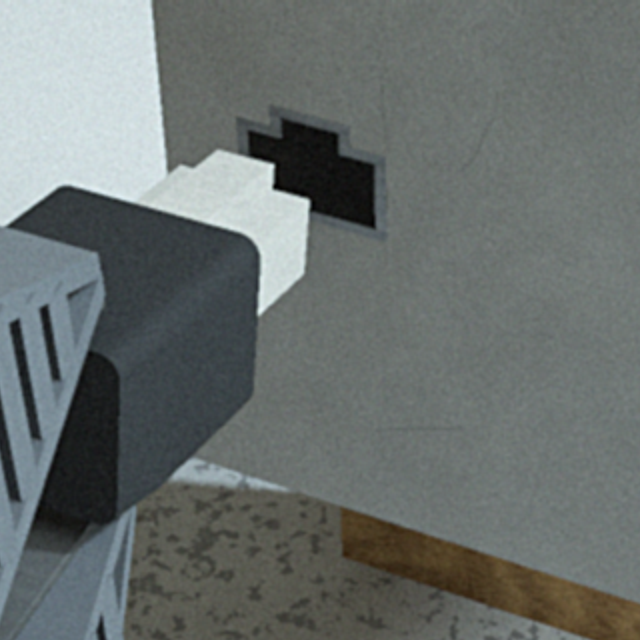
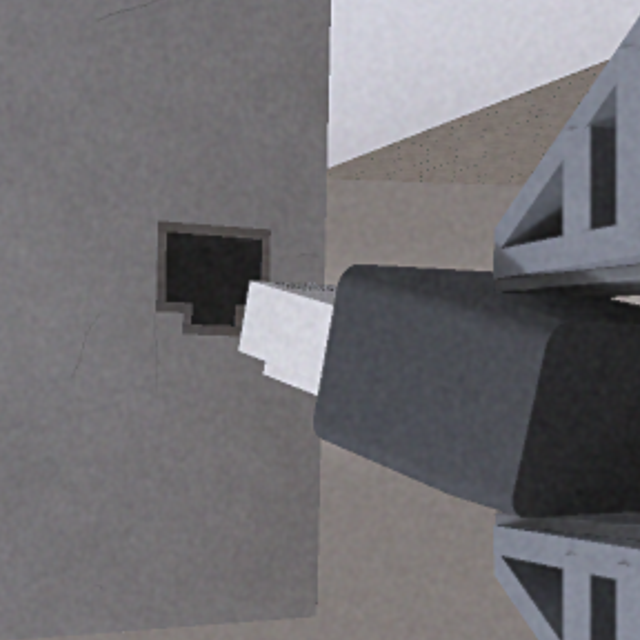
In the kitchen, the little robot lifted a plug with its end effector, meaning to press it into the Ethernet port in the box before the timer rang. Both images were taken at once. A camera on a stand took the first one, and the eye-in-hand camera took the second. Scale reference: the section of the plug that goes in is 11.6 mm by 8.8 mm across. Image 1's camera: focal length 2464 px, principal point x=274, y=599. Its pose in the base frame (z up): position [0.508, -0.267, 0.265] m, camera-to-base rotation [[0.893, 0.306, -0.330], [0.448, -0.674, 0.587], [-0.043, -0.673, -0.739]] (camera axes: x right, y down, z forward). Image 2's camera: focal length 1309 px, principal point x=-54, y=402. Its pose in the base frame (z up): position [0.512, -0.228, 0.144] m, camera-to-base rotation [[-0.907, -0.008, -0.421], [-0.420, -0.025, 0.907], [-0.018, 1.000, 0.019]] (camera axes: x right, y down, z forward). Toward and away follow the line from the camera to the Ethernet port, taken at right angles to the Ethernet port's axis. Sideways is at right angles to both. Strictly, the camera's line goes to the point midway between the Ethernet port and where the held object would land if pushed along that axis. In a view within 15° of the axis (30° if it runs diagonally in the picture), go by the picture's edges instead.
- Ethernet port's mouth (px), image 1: x=311, y=179
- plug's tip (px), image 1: x=243, y=218
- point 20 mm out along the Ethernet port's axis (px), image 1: x=203, y=320
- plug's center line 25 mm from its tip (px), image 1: x=91, y=347
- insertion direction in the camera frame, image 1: [0.45, -0.67, 0.59]
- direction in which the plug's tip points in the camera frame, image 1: [0.44, -0.50, 0.75]
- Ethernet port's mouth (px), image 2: x=214, y=269
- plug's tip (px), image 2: x=292, y=317
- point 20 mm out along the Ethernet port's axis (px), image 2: x=349, y=254
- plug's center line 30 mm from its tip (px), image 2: x=547, y=398
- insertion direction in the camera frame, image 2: [-0.42, -0.02, 0.91]
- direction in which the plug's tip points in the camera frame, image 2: [-0.40, -0.26, 0.88]
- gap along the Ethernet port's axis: 13 mm
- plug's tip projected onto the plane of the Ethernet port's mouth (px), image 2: x=210, y=321
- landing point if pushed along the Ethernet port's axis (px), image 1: x=312, y=129
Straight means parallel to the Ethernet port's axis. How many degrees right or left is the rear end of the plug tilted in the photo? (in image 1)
7° left.
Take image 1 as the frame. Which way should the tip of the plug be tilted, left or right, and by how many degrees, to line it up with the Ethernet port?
Left, 7 degrees
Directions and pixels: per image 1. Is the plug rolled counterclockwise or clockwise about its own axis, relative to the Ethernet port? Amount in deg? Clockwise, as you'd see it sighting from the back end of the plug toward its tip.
0°
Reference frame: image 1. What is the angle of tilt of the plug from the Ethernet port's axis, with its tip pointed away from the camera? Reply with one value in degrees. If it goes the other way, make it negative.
12
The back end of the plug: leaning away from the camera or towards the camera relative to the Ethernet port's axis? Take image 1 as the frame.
towards
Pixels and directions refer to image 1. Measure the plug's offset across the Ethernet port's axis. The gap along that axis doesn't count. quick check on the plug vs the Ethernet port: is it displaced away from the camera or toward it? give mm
toward the camera, 5 mm
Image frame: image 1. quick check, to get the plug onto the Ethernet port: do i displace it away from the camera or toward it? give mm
away from the camera, 5 mm
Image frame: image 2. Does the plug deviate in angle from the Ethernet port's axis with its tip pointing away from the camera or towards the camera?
away
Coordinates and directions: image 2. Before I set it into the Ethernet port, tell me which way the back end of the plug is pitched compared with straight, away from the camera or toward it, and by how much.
Toward the camera by 2°
